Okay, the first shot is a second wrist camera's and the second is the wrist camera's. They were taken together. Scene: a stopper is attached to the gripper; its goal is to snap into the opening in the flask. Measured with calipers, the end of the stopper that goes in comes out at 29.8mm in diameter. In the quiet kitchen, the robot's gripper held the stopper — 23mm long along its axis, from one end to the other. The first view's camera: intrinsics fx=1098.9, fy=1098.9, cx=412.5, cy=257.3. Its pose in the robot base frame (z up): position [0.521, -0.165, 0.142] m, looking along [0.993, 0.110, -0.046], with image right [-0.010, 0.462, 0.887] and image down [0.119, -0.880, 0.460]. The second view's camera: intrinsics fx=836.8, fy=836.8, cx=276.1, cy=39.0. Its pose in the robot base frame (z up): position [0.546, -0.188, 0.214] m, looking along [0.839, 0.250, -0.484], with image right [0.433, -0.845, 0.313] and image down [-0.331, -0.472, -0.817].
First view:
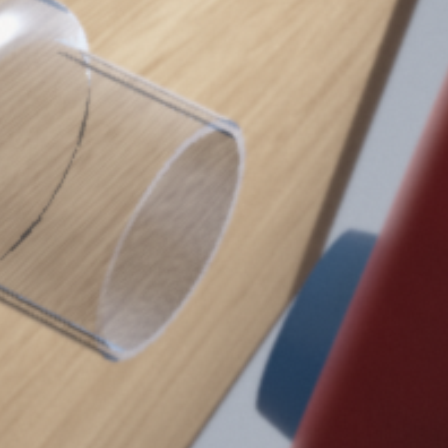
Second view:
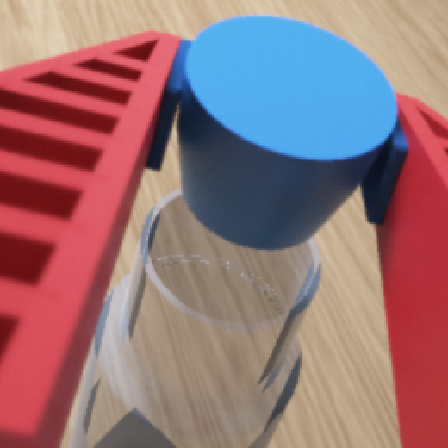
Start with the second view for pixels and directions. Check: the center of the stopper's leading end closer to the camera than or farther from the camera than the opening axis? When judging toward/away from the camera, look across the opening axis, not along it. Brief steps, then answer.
The second view: leading end at x=254, y=189, opening at x=232, y=249
The first view: leading end at x=309, y=321, opening at x=175, y=241
Let g be the gap along the axis, d the offset away from the second view's camera, and s the offset to the right in the second view
s ≈ 0.2 mm
In the second view it looks 9.9 mm out along the axis: 0.66 g + 0.75 d = 9.9
In the first view it looks 17.8 mm out along the axis: 0.94 g + 0.32 d + 0.08 s = 17.8
Solving: g = 20.6 mm, d = -4.9 mm
Final answer: Closer
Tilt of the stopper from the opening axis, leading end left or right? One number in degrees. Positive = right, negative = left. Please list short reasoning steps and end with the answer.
Leading end at x=254, y=189
20 mm back along its center line: x=287, y=96
If it were straight, that would be at x=287, y=96
The difference has a component of 0.0 px left
At about 6.83 px/mm, that's 0.0 / 6.83 = 0.0 mm
Its back end leans asin(0.0 / 20) = 0° that way
Final answer: 0
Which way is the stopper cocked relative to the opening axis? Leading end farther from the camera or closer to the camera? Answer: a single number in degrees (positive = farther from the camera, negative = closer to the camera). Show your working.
If it were straight, the stopper would be seen about 46° from end-on
It's seen about 46° from end-on
Its back end leans 46 - 46 = 0°
Final answer: 0
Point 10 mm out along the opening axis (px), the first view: x=245, y=277
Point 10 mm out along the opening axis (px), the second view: x=245, y=212
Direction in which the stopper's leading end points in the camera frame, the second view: [-0.26, 0.79, 0.56]
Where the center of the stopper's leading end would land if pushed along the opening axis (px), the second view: x=226, y=270
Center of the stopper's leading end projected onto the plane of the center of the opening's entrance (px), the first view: x=158, y=245
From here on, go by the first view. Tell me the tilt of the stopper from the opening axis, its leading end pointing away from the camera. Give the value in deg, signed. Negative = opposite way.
0
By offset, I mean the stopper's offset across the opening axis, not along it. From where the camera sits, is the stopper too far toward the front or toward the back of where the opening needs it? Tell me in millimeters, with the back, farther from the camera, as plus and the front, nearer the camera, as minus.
-4.7 mm
